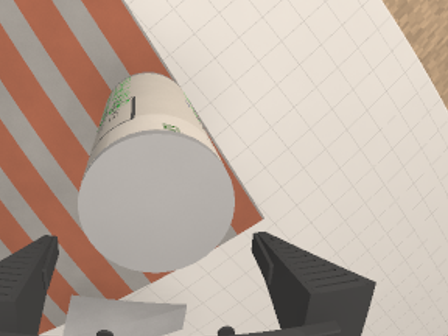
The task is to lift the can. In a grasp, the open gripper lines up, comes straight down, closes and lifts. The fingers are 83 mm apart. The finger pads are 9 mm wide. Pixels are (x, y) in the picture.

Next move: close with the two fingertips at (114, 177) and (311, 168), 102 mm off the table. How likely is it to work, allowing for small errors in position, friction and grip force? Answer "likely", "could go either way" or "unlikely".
unlikely
